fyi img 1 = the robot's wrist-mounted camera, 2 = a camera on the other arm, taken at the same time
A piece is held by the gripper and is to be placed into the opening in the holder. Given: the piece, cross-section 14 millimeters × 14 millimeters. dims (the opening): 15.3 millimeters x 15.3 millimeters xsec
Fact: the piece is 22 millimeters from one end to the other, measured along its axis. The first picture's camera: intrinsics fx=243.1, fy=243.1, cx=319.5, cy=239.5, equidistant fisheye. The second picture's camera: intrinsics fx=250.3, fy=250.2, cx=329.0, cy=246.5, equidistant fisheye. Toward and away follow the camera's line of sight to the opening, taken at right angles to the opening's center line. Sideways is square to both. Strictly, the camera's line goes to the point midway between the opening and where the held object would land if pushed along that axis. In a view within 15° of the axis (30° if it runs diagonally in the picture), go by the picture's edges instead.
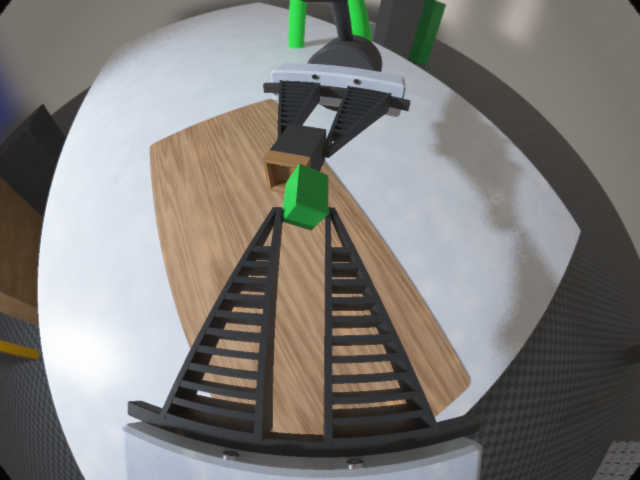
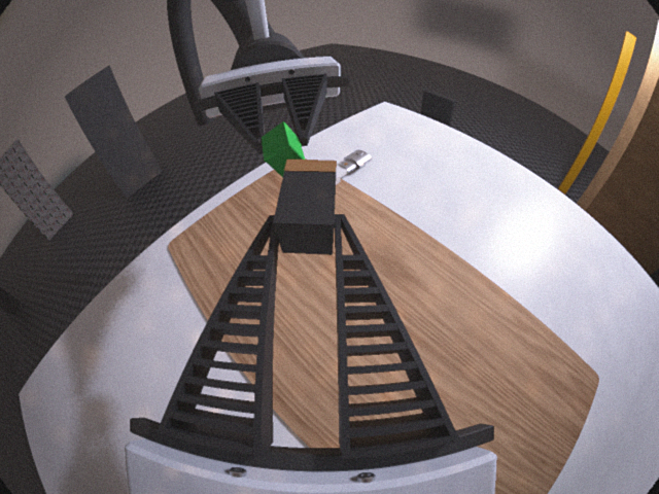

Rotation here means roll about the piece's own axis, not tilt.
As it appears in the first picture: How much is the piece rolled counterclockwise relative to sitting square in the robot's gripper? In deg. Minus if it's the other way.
-30

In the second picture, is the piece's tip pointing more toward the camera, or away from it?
Toward

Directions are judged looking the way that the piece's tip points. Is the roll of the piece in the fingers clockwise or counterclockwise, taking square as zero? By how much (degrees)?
30 degrees clockwise

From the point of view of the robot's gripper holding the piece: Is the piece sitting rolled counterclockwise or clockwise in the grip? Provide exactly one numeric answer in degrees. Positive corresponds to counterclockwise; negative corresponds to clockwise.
-30

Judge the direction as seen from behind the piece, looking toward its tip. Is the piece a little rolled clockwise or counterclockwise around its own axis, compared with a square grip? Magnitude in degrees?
30 degrees clockwise
